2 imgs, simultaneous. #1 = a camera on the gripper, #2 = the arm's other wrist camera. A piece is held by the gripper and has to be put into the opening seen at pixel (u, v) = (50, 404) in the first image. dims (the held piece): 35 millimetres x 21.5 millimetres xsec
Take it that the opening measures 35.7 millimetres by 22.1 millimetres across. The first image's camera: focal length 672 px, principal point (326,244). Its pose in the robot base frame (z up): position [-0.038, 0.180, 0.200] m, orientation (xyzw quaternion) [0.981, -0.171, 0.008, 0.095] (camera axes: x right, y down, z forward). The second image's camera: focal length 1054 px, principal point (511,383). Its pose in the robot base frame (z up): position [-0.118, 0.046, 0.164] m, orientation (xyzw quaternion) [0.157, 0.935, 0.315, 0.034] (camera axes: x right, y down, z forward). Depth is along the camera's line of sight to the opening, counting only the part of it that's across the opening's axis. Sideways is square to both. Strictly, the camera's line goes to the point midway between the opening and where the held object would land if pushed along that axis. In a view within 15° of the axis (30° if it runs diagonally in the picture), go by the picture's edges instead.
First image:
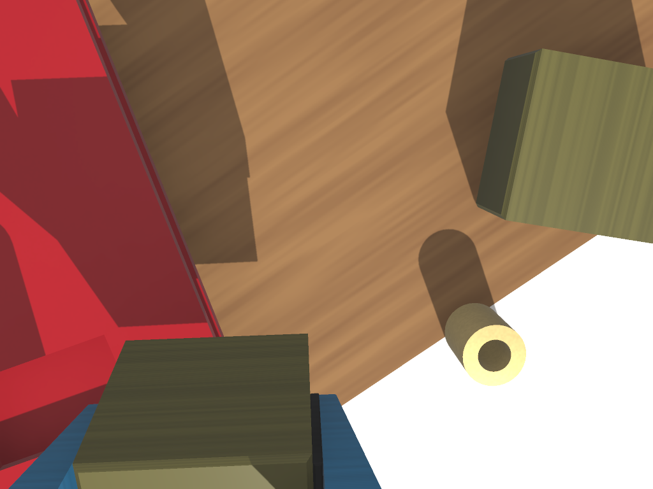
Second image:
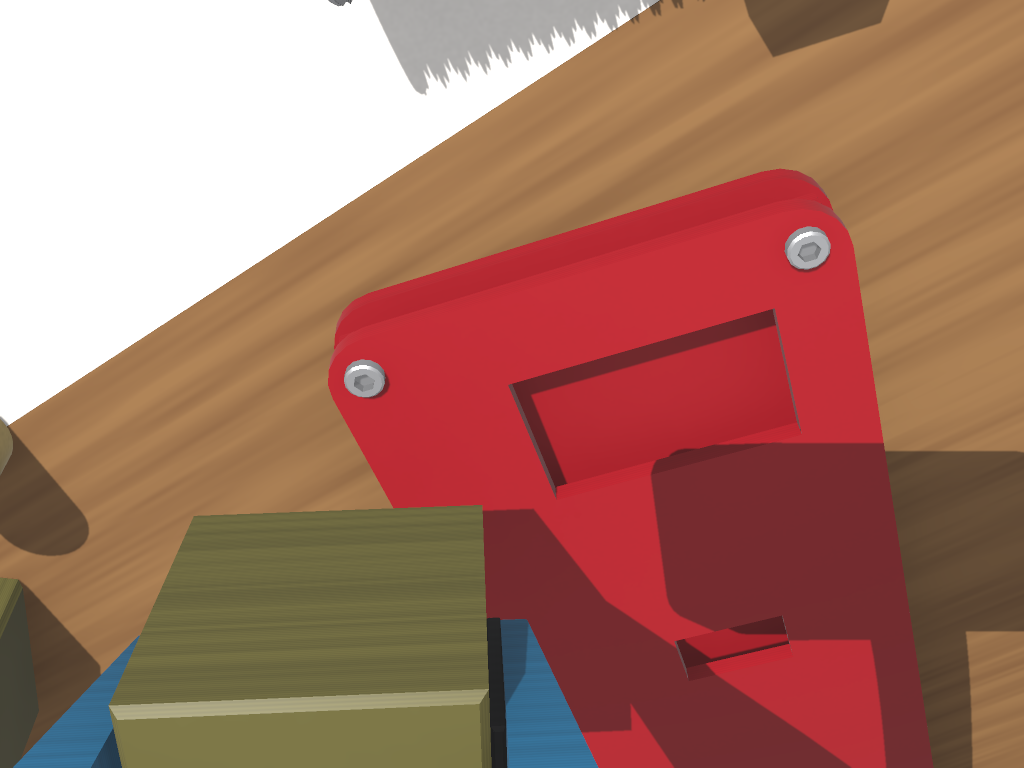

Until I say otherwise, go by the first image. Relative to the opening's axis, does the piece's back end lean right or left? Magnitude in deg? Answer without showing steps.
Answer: right, 7°
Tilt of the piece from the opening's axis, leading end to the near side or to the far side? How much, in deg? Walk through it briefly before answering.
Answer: Leading end at (222,380)
20 mm back along its center line: (210,448)
If it were straight, that would be at (210,425)
The difference has a component of 21.6 px to the far side
At about 5.49 px/mm, that's 21.6 / 5.49 = 3.9 mm
Its back end leans asin(3.9 / 20) = 11° that way, so its leading end points to the near side
Final answer: near side, 11°
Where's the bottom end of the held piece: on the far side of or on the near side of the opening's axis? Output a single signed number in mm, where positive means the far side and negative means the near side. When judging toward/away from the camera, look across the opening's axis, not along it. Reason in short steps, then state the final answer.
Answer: The first image: leading end at (222,380), opening at (50,404)
The second image: leading end at (346,580), opening at (658,410)
Let g be the gap along the axis, d the offset away from the first image's camera, and s the offset to the right in the first image
s ≈ 28.8 mm
In the first image it looks -22.3 mm out along the axis: 0.5 g + 0.85 d - 0.15 s = -22.3
In the second image it looks 12.1 mm out along the axis: 0.64 g - 0.52 d - 0.57 s = 12.1
Solving: g = 18.5 mm, d = -32.0 mm
Final answer: -32.0
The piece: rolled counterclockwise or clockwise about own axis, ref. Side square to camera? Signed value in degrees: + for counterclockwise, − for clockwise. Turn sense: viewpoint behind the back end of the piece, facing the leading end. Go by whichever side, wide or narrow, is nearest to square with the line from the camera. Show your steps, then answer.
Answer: Across its leading end, its midline runs from (138,383) to (304,377)
Square to the camera, that would run from (138,368) to (303,391)
So it's rolled about 12° counterclockwise
Final answer: 12
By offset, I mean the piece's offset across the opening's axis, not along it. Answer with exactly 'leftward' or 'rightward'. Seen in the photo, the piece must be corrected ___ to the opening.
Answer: leftward
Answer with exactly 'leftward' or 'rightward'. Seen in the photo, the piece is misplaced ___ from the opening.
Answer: rightward
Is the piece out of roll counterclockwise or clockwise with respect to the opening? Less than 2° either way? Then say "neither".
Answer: clockwise
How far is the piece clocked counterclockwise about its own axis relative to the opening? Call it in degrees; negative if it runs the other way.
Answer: -18
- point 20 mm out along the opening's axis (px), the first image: (14,445)
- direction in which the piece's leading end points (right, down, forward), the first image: [-0.04, -0.40, 0.91]
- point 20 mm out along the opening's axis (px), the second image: (683,513)
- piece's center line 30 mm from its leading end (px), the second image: (317,750)
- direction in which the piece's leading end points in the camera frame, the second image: [-0.04, -0.40, 0.91]
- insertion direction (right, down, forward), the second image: [-0.04, -0.60, 0.80]
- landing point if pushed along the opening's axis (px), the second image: (358,481)
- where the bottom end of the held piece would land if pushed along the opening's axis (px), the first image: (230,349)
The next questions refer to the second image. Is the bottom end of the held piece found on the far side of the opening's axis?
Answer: yes
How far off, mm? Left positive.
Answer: 41.9 mm
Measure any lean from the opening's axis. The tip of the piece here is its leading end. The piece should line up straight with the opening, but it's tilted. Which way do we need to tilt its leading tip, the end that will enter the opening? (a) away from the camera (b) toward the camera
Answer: b
